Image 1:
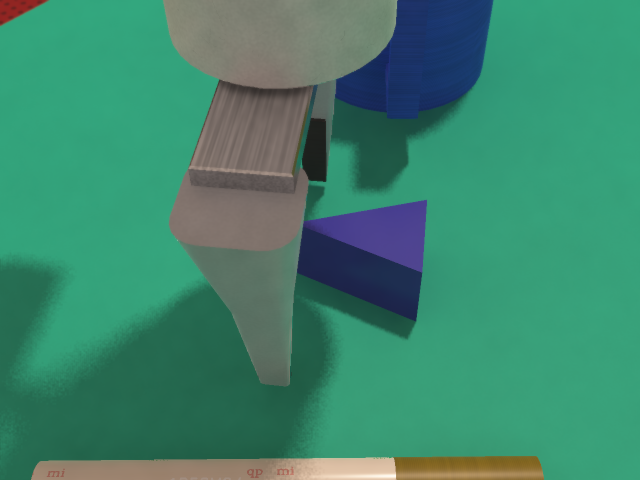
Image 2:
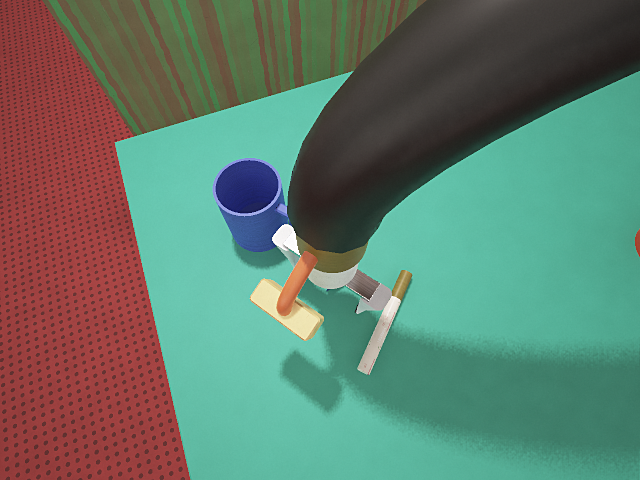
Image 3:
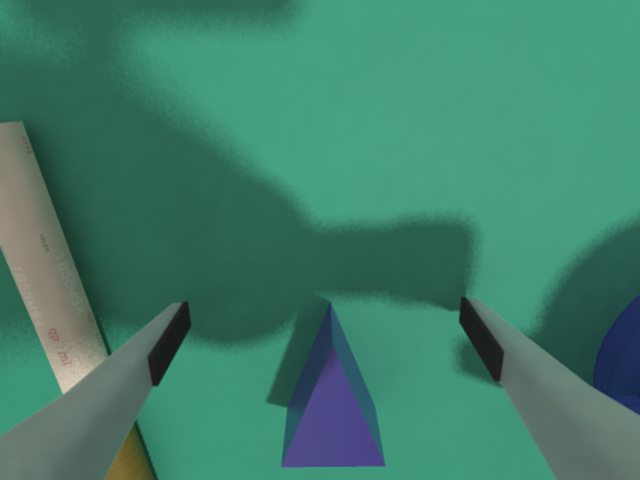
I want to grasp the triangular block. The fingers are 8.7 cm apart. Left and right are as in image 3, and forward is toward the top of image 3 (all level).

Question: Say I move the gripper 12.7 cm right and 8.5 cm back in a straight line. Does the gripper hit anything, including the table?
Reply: Yes.
